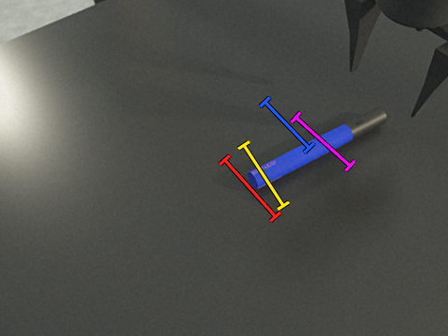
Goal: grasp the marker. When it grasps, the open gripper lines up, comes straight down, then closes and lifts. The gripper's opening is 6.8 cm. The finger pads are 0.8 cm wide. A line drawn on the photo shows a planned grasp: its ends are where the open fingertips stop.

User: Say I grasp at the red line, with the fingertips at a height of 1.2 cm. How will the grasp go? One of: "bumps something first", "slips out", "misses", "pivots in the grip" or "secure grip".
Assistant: misses
